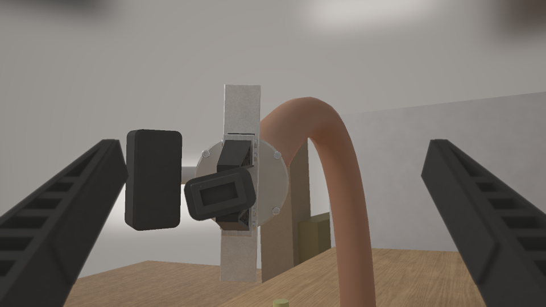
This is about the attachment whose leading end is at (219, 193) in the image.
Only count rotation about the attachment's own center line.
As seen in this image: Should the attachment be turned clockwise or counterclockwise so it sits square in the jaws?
clockwise
